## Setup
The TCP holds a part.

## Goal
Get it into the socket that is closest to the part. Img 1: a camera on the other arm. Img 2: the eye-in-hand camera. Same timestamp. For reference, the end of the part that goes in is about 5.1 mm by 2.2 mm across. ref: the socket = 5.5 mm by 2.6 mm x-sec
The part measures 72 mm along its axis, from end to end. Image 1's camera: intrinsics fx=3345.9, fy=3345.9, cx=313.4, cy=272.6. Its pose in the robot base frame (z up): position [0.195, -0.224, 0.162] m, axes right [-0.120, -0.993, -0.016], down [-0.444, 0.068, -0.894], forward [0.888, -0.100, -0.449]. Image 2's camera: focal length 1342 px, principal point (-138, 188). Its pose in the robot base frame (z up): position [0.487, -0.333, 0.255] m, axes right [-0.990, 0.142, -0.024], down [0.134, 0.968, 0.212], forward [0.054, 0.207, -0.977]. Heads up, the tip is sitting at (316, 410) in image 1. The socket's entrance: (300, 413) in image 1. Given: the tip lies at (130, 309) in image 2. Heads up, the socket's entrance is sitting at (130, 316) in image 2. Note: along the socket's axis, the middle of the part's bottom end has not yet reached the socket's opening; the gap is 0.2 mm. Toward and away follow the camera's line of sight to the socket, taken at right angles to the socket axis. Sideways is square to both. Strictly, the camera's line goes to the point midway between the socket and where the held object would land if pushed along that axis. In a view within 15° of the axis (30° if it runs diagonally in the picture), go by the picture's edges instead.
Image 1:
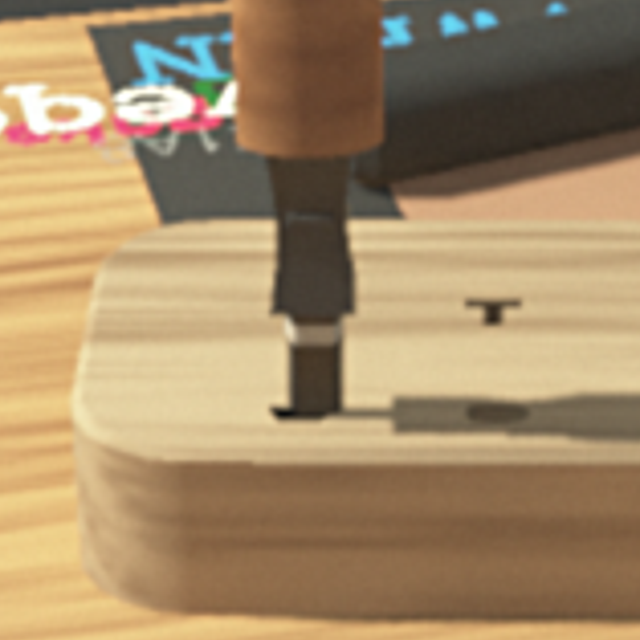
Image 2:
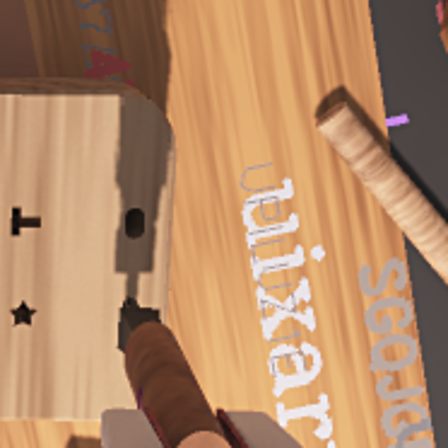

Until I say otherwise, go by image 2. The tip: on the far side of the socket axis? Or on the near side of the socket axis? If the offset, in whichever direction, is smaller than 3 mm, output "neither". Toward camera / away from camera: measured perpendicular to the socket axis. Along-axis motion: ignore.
neither

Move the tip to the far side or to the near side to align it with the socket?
far side

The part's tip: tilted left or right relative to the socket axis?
right

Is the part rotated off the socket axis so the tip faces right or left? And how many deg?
2 degrees right

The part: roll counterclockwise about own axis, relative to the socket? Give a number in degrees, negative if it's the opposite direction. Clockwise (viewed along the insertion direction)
0
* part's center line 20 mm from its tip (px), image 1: (311, 205)
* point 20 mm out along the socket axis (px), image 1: (296, 211)
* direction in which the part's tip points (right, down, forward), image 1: [0.02, 0.91, 0.41]
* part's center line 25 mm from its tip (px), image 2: (150, 355)
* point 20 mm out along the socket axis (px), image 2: (150, 352)
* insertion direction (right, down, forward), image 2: [0.02, -0.21, 0.98]
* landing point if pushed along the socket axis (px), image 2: (130, 308)
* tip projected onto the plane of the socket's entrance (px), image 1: (316, 412)

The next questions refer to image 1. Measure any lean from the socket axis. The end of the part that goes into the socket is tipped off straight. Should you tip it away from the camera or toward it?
away

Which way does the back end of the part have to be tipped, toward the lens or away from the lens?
Toward the lens
